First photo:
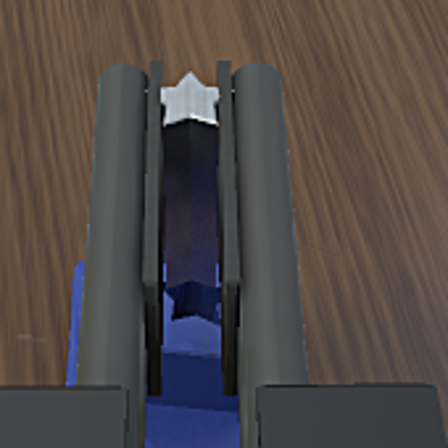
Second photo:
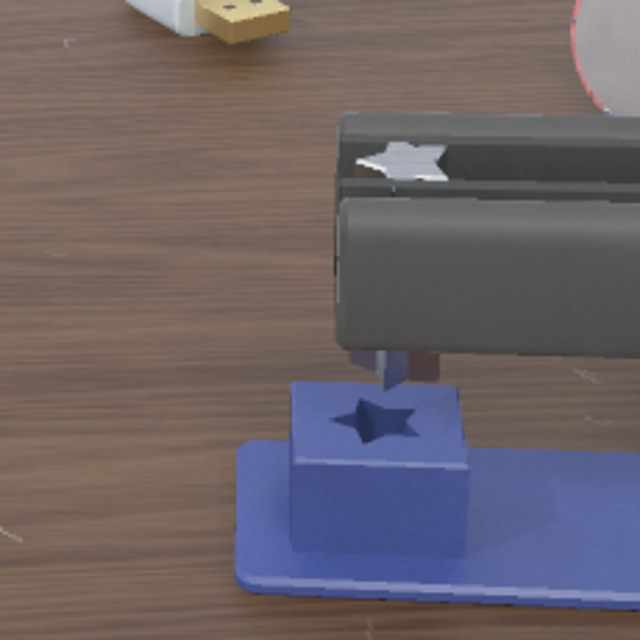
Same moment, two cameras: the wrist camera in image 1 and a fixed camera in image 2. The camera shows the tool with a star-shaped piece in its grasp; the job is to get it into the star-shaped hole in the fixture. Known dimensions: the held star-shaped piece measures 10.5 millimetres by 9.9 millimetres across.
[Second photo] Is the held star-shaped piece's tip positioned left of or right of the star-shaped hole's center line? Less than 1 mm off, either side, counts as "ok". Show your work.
Bottom at x=397, y=365, star-shaped hole at x=377, y=421
Gap along the axis ≈ 8.8 mm
Pushed straight in, it lands at x=395, y=431
Its miss has a component of 17.8 px right
Scale that way ≈ 8.81 px/mm
Offset = 17.8 / 8.81 = 2.0 mm
=> Right
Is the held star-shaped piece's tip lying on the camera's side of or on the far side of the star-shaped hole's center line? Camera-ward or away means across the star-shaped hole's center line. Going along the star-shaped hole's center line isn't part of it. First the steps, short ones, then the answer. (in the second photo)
The second photo: bottom at x=397, y=365, star-shaped hole at x=377, y=421
The first photo: bottom at x=191, y=264, star-shaped hole at x=195, y=297
Let g be the gap along the axis, d the offset away from the second photo's camera, and s the offset to the right in the second photo
s ≈ 2.0 mm
In the second photo it looks 6.6 mm out along the axis: 0.87 g + 0.49 d = 6.6
In the first photo it looks -1.8 mm across the axis (right is positive): 0.98 d + 0.19 s = -1.8
Solving: g = 8.8 mm, d = -2.2 mm
=> Camera's side
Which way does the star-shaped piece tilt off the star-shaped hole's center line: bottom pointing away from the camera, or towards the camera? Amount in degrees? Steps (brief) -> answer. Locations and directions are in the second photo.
If it were straight, the star-shaped piece would be seen about 62° from end-on
It's seen about 50° from end-on
Its top leans 62 - 50 = 12° towards the camera, so its bottom points away from the camera
=> 12° away
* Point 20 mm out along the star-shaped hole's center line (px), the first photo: x=226, y=197
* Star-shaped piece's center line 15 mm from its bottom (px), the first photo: x=190, y=183
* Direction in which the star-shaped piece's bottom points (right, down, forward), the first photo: [0.01, 0.73, 0.69]
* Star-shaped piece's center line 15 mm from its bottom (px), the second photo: x=402, y=262
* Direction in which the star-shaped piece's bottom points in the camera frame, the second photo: [0.10, 0.83, 0.55]
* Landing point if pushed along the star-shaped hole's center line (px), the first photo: x=178, y=305
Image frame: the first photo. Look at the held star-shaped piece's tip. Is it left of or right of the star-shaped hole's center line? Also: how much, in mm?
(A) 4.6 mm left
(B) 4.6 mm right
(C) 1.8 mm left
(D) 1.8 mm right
C
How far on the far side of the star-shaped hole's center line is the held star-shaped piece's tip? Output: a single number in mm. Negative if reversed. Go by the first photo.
-2.4
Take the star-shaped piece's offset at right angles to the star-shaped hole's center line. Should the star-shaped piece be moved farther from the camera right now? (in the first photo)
Yes
